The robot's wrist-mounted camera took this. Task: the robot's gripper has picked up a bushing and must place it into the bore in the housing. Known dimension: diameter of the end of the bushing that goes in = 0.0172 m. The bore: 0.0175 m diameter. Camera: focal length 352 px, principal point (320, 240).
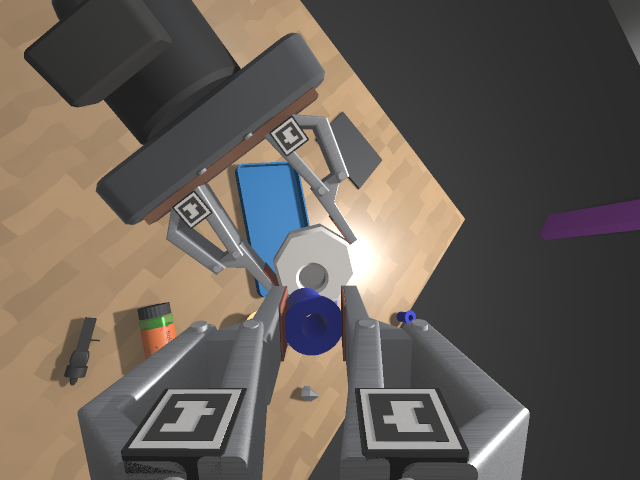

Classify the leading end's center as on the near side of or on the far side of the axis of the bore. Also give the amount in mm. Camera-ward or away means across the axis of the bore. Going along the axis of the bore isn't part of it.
10 mm to the near side
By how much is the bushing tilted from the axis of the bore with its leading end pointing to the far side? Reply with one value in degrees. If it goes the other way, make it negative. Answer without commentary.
2
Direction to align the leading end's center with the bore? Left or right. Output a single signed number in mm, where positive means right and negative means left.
6
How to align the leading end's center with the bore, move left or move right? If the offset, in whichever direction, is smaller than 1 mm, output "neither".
right
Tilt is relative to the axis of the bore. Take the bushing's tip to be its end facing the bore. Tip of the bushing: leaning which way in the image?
Left
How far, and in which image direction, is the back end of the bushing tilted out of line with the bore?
8° to the right
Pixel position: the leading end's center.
(304, 306)
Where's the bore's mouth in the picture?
(312, 278)
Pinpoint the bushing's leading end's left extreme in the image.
(285, 310)
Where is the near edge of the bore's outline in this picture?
(310, 265)
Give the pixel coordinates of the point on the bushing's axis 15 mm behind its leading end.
(310, 318)
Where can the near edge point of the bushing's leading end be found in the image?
(301, 288)
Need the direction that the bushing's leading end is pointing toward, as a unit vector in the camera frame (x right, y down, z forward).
[-0.21, -0.13, 0.97]
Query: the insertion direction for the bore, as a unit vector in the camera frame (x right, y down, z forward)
[-0.07, -0.19, 0.98]
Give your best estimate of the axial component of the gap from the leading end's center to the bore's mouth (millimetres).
71
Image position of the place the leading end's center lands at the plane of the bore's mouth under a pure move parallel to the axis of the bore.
(301, 265)
